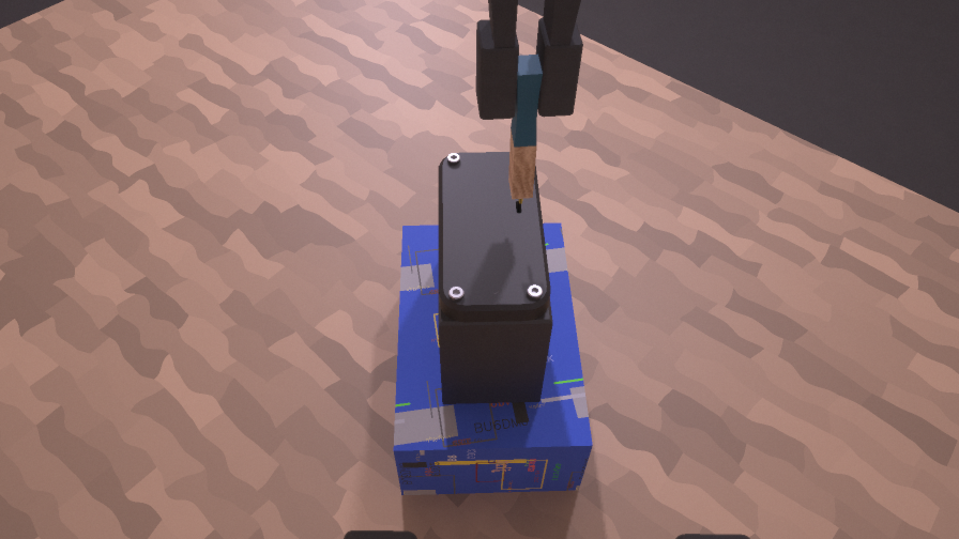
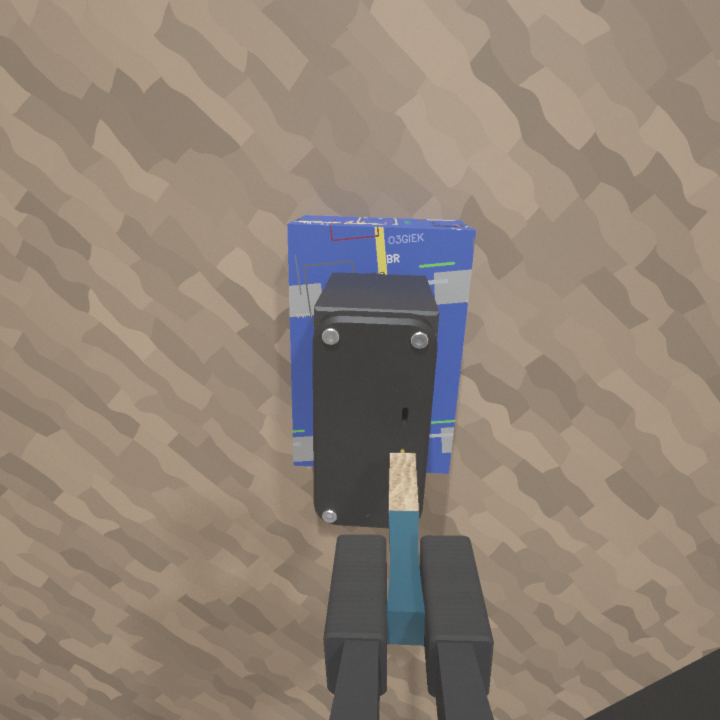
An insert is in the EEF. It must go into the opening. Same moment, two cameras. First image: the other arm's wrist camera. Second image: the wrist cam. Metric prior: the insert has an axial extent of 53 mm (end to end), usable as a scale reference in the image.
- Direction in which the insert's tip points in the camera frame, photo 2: [0.07, -0.39, 0.92]
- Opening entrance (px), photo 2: (404, 416)
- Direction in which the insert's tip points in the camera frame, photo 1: [0.00, 0.60, 0.80]
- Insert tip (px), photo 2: (402, 456)

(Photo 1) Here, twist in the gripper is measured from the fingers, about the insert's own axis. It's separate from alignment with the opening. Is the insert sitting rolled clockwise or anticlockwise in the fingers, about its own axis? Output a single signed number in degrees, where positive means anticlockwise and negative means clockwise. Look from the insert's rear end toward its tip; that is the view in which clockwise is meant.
0
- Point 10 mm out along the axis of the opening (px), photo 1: (520, 186)
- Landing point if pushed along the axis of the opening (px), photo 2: (401, 436)

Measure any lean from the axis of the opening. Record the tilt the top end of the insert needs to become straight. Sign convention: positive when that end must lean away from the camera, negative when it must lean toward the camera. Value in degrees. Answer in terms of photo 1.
2°

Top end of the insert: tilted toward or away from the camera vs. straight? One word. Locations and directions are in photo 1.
toward
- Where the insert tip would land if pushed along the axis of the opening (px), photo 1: (518, 221)

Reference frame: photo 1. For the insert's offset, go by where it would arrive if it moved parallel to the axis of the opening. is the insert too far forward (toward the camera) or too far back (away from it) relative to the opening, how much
too far forward, 6.9 mm

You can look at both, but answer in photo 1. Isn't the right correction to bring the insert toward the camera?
No
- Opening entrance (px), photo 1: (518, 207)
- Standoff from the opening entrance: 11.4 mm
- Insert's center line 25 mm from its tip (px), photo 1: (523, 142)
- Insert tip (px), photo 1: (519, 198)

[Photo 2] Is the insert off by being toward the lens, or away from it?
Away from the lens, 6.7 mm.

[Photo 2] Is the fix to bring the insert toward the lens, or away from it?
Toward the lens, 6.7 mm.
